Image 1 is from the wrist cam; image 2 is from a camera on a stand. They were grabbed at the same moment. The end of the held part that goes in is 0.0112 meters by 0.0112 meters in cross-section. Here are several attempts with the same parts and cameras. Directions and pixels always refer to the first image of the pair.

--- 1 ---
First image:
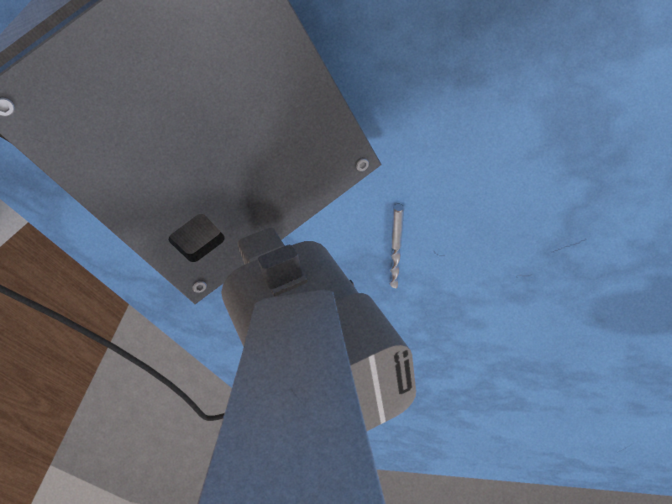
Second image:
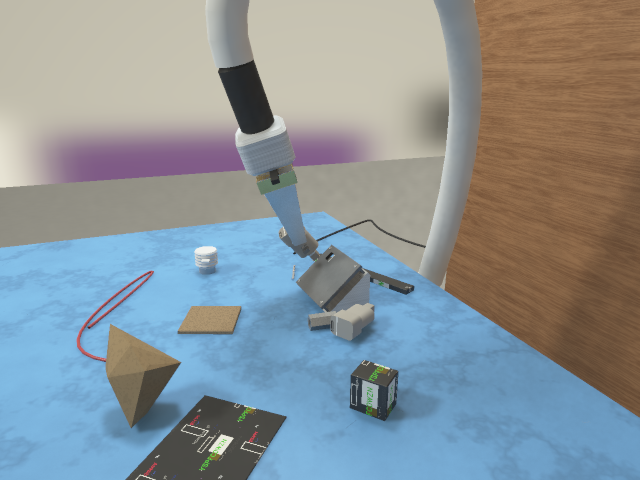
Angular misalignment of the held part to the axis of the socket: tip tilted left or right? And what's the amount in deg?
0 degrees

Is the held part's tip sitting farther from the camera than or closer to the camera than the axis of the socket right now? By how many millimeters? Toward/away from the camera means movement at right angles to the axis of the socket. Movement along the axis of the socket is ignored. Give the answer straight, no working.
farther, 5 mm

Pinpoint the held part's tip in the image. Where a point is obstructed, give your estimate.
(259, 247)

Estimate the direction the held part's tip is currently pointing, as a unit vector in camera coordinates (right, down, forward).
[-0.42, -0.55, 0.72]

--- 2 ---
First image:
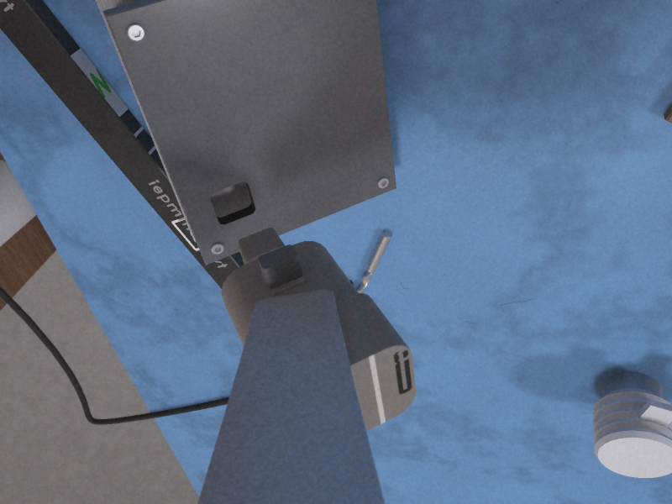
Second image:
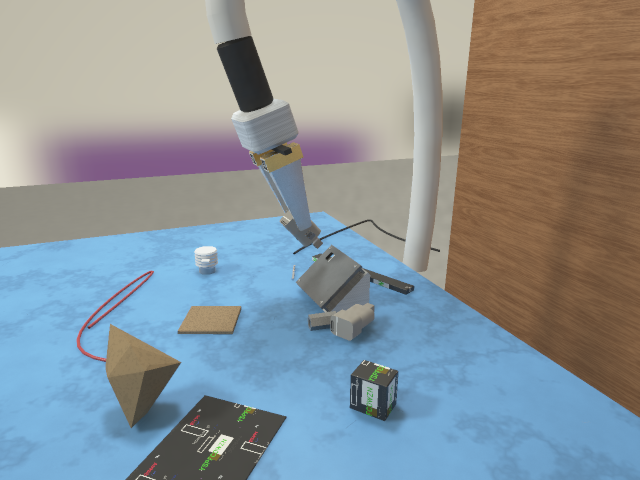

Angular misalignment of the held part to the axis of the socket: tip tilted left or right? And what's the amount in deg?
0 degrees

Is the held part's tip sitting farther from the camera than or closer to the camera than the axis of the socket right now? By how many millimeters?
0 mm

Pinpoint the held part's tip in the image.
(259, 247)

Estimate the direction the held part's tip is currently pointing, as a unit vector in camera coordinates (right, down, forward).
[-0.42, -0.55, 0.72]
